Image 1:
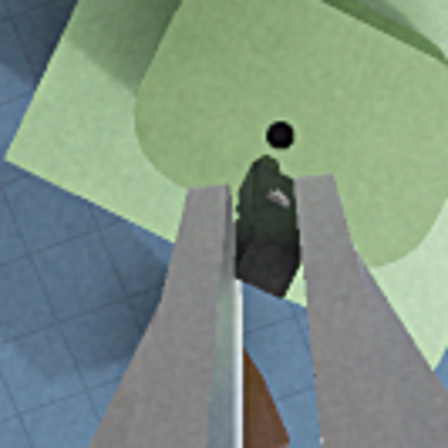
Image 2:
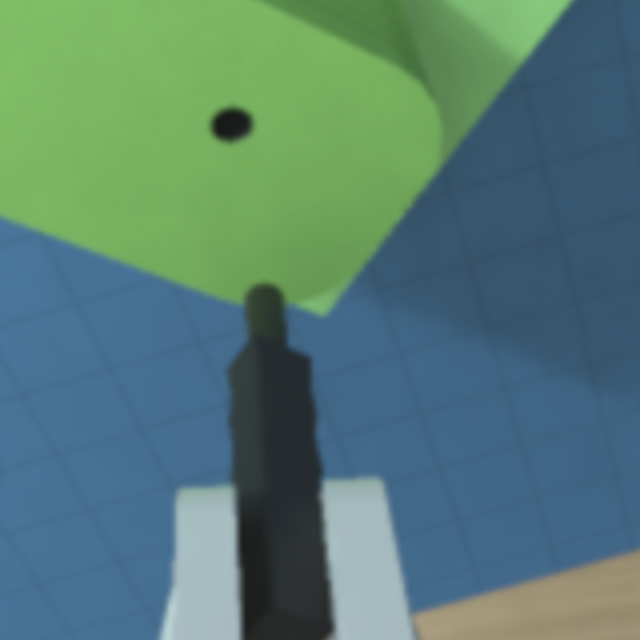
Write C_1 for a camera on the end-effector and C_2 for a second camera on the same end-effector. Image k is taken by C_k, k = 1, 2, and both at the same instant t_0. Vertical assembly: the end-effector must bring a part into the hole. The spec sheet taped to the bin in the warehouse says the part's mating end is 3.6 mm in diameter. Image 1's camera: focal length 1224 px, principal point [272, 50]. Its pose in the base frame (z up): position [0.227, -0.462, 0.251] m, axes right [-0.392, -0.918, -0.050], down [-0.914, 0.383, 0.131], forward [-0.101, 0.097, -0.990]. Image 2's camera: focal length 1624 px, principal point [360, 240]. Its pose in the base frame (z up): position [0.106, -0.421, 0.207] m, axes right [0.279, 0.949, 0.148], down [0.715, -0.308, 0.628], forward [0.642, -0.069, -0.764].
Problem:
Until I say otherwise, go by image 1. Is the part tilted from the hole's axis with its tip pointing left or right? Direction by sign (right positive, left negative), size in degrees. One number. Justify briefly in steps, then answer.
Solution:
Tip at [266, 168]
30 mm back along its center line: [267, 245]
If it were straight, that would be at [249, 236]
The difference has a component of 18.1 px right
At about 9.87 px/mm, that's 18.1 / 9.87 = 1.8 mm
Its rear end leans asin(1.8 / 30) = 3° that way, so its tip points left
Final answer: -3
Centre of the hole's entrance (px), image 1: [280, 135]
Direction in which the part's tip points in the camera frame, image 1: [-0.01, -0.16, 0.99]
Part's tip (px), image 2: [264, 298]
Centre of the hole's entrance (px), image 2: [231, 125]
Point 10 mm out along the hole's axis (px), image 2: [241, 186]
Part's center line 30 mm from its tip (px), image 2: [282, 559]
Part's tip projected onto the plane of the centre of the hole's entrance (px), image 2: [238, 132]
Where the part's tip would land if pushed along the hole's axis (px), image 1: [275, 130]
